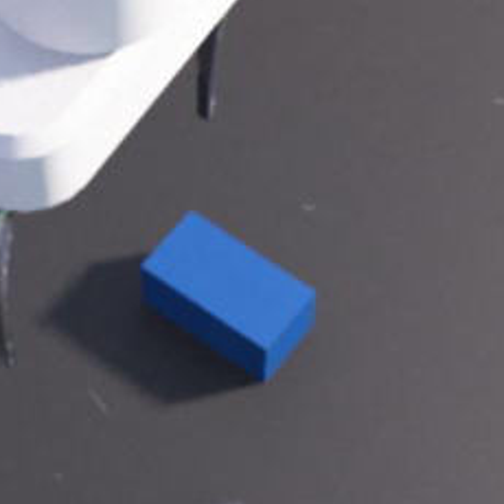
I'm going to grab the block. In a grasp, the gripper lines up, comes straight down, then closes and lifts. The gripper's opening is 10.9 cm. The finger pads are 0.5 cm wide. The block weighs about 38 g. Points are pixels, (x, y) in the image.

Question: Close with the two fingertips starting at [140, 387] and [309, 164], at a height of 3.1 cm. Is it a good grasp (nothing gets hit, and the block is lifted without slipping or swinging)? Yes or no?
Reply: No
